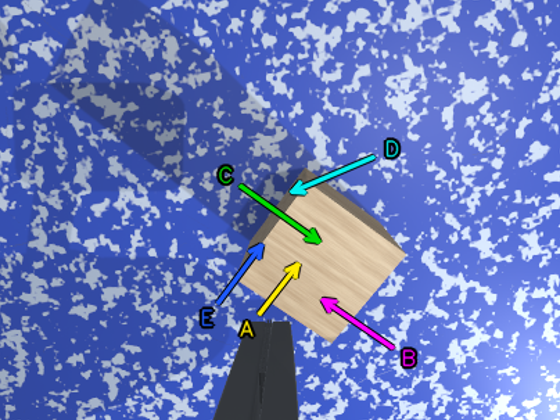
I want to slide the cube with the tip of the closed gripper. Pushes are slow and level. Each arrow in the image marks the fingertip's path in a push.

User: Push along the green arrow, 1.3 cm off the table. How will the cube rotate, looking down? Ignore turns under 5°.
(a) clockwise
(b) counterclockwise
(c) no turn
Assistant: c

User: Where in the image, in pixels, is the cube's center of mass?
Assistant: [317, 247]
